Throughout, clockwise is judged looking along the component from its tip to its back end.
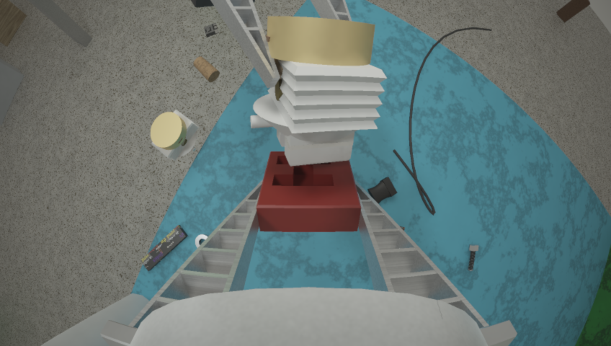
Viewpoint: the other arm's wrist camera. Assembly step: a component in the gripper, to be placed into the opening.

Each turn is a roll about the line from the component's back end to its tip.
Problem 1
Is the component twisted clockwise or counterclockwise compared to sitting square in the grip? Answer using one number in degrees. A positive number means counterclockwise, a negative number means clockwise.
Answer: 16
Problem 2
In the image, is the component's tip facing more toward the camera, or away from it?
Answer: away
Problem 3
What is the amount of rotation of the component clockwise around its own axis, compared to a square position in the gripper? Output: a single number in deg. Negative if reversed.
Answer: -16
